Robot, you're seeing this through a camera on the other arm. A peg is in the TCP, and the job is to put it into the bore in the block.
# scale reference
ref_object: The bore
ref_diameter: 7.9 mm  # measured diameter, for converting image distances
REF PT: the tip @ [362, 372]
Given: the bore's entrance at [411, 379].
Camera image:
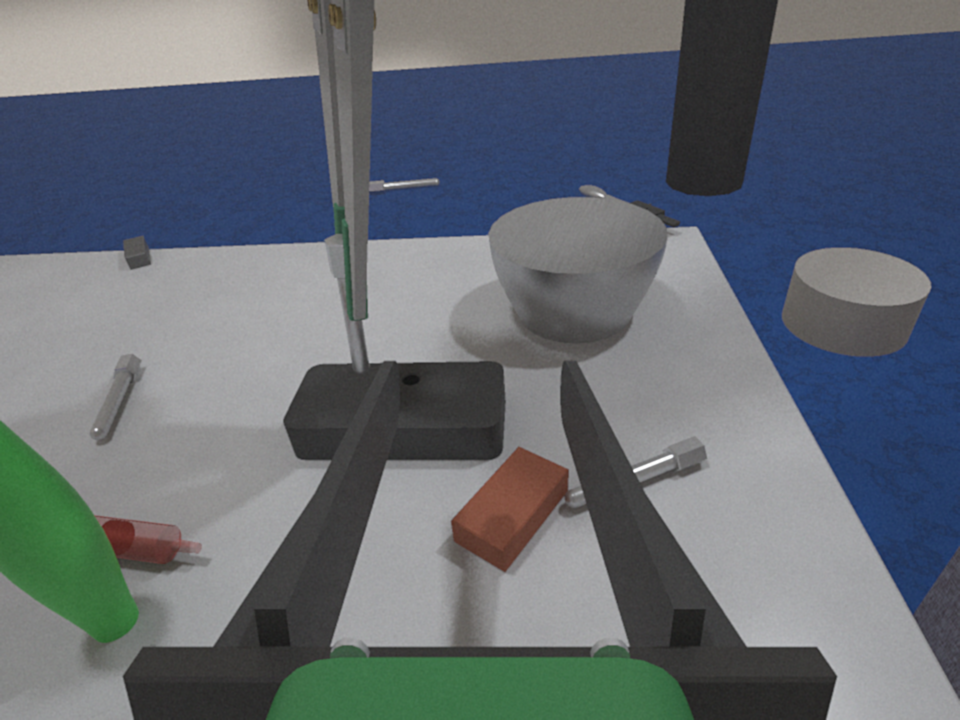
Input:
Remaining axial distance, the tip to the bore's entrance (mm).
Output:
13.5 mm

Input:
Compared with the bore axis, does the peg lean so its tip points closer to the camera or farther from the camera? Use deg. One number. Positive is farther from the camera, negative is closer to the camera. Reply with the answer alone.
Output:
0

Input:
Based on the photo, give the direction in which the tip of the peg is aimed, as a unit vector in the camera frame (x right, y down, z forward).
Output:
[0.01, 0.81, 0.59]

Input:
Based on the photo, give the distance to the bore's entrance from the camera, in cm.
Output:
27.6 cm

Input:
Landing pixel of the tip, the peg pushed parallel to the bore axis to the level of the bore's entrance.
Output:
[367, 395]

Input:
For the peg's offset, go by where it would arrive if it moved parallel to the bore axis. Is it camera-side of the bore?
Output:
Yes.

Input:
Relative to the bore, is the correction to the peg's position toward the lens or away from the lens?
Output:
Away from the lens
